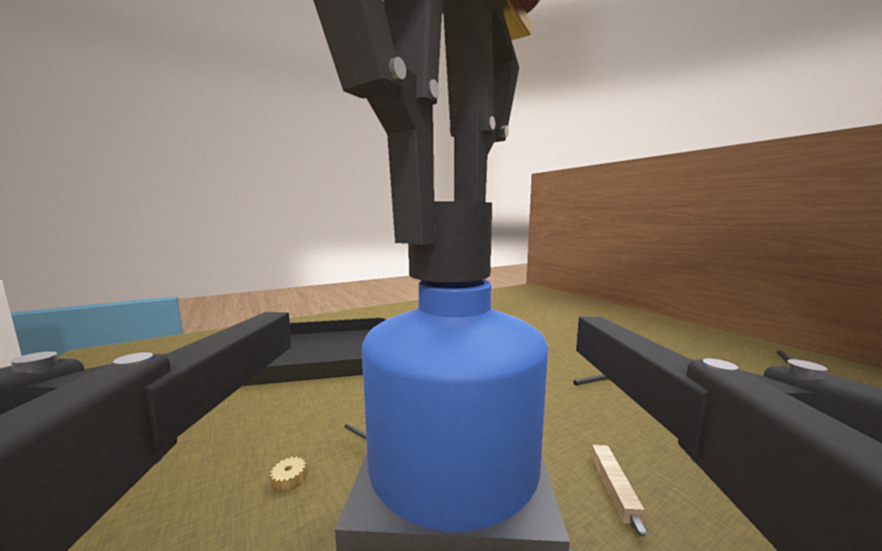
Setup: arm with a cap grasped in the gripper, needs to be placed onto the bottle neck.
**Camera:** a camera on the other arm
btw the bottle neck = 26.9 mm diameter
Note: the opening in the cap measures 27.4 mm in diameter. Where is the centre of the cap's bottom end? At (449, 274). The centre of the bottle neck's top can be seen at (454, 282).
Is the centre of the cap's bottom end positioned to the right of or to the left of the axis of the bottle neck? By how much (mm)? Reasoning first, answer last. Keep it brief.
Lower end at (449, 274), bottle neck at (454, 282)
Gap along the axis ≈ 2.6 mm
Pushed straight on, it lands at (449, 281)
Its miss has a component of 5.2 px to the left
Scale that way ≈ 2.7 px/mm
Offset = 5.2 / 2.7 = 1.9 mm
So: 1.9 mm left
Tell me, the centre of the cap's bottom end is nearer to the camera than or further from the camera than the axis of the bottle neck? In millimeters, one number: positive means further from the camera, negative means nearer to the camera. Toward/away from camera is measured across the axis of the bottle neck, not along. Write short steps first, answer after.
Lower end at (449, 274), bottle neck at (454, 282)
Gap along the axis ≈ 2.6 mm
Pushed straight on, it lands at (449, 281)
Its miss has a component of 0.7 px further from the camera
Scale that way ≈ 0.54 px/mm
Offset = 0.7 / 0.54 = 1.3 mm
So: 1.3
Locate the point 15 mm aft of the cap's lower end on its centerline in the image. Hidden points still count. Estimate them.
(449, 233)
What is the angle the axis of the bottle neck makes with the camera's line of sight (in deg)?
78
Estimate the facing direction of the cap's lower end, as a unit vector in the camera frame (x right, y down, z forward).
[0.00, 0.98, 0.18]
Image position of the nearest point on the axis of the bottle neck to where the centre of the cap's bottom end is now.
(454, 275)
